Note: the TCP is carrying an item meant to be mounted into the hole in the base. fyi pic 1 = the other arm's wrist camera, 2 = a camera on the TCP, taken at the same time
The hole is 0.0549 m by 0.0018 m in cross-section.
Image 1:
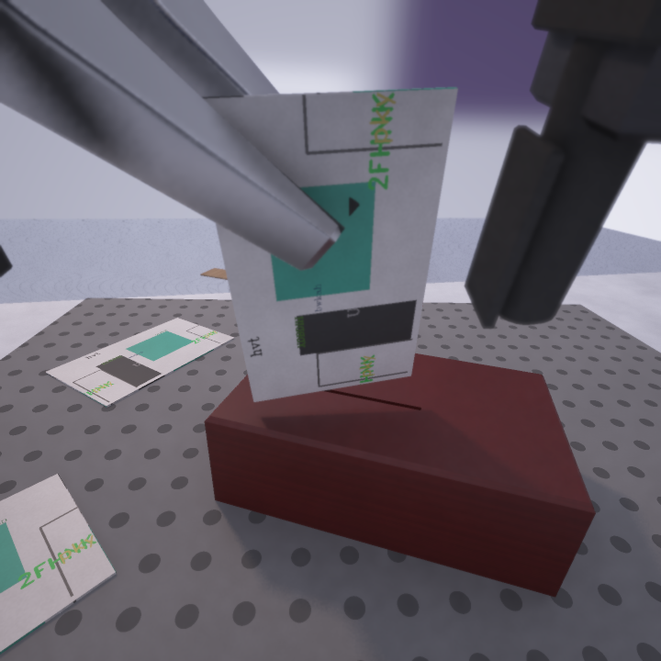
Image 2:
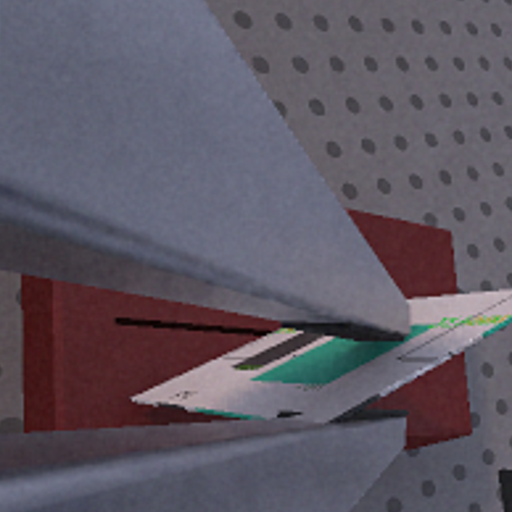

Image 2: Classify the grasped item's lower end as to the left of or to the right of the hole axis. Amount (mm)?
Left, 0.7 mm

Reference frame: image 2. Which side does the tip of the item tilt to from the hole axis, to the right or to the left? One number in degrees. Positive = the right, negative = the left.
-3

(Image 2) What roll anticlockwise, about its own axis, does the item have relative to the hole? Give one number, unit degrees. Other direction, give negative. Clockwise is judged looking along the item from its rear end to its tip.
28

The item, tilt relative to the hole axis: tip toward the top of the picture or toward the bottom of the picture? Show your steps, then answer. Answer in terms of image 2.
Tip at (239, 349)
50 mm back along its center line: (346, 349)
If it were straight, that would be at (341, 289)
The difference has a component of 54.5 px toward the bottom of the picture
At about 4.85 px/mm, that's 54.5 / 4.85 = 11.2 mm
Its rear end leans asin(11.2 / 50) = 13° that way, so its tip points toward the top of the picture
So: Up

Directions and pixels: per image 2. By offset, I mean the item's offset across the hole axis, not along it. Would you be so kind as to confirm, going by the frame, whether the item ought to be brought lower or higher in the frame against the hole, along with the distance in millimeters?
Higher, 6.8 mm

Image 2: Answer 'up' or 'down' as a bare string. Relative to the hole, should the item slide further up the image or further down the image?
up

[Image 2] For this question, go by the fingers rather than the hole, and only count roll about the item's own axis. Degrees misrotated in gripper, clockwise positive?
-28°
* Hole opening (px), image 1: (343, 393)
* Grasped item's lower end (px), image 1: (334, 388)
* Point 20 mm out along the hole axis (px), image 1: (346, 344)
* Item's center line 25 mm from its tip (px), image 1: (334, 330)
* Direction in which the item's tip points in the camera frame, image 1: [0.00, 0.78, 0.63]
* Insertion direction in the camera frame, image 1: [-0.04, 0.90, 0.43]
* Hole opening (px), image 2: (234, 330)
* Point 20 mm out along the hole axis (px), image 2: (268, 308)
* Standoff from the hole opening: 6.4 mm
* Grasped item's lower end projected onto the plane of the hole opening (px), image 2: (229, 355)
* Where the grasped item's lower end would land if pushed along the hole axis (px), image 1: (334, 403)
